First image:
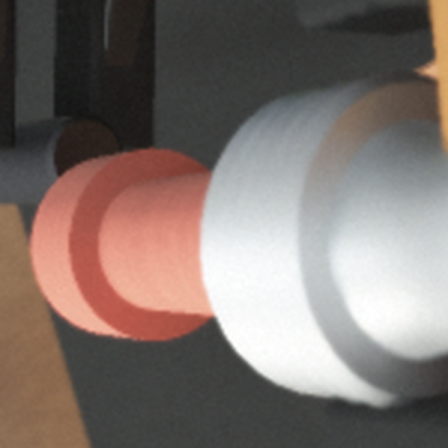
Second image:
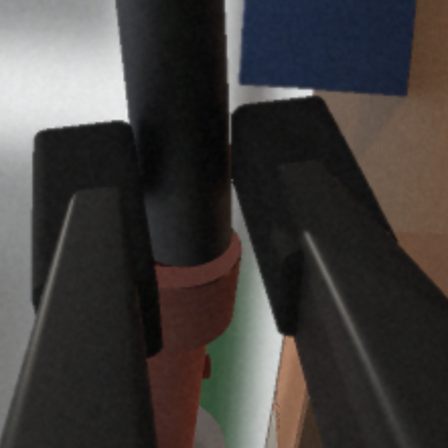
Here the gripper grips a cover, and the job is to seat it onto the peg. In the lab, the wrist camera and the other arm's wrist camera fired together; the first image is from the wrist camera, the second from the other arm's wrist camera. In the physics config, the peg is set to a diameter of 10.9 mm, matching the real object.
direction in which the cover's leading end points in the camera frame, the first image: [-0.30, 0.01, 0.95]
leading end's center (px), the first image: [113, 245]
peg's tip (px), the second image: [187, 241]
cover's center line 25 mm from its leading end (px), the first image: [223, 243]
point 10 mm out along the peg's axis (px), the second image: [190, 301]
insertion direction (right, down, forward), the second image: [-0.11, -0.87, -0.48]
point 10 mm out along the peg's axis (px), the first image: [133, 156]
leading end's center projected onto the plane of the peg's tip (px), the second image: [164, 195]
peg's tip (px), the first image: [88, 159]
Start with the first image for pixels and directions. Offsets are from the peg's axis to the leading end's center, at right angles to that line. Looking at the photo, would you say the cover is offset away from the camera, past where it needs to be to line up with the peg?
No
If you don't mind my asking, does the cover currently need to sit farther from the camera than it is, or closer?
farther
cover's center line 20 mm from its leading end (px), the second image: [160, 348]
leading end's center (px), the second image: [168, 242]
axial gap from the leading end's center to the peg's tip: 7.9 mm
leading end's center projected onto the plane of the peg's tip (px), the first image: [79, 243]
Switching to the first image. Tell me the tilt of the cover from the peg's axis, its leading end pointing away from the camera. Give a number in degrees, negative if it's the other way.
7
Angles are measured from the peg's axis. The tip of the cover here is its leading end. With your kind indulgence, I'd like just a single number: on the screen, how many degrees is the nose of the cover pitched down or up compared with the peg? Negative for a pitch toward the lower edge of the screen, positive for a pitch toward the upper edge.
-2°
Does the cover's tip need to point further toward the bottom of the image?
No
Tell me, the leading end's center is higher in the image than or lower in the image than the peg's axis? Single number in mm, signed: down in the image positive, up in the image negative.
10.1
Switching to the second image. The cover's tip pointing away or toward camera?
away
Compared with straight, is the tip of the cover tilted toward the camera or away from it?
The tip is tilted 3° away from the camera.
